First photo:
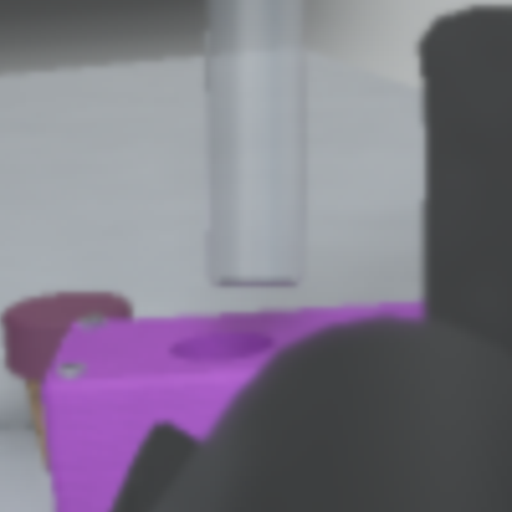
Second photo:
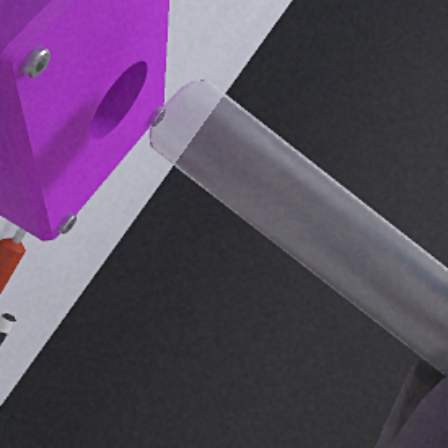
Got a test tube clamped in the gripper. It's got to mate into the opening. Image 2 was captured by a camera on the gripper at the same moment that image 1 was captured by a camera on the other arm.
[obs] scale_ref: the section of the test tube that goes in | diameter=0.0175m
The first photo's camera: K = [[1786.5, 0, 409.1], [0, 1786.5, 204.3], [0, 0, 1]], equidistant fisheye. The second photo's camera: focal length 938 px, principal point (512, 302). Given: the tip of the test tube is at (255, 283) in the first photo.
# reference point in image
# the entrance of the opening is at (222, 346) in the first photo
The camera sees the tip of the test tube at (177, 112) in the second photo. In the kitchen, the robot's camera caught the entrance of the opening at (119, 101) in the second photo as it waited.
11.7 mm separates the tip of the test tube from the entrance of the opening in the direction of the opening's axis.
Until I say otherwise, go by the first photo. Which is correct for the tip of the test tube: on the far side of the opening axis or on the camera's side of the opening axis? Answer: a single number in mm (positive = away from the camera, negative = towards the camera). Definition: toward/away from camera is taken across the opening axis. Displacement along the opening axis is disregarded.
-2.2
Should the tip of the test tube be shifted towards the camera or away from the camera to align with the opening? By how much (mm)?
Away, 2.2 mm
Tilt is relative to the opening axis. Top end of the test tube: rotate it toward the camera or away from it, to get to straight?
Toward
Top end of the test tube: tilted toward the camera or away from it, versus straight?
Away
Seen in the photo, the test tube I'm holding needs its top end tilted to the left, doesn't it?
Yes
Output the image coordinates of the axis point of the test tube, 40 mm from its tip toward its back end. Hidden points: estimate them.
(255, 56)
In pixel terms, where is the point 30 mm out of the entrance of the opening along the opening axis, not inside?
(209, 182)
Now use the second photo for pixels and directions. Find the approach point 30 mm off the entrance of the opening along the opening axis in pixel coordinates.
(248, 183)
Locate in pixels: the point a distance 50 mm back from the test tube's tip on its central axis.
(375, 267)
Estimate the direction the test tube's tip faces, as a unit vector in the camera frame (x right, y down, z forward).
[-0.78, -0.62, -0.05]
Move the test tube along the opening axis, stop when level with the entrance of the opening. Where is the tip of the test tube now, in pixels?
(124, 78)
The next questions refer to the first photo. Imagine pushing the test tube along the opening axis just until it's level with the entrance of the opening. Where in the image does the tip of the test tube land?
(260, 346)
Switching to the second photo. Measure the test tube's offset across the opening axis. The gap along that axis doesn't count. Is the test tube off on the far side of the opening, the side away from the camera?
No
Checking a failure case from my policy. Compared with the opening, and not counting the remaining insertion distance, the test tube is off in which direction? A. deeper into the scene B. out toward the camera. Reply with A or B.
B
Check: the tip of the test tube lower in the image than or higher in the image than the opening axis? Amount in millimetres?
Higher, 4.5 mm
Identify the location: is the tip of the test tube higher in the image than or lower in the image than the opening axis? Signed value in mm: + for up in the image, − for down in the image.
4.5
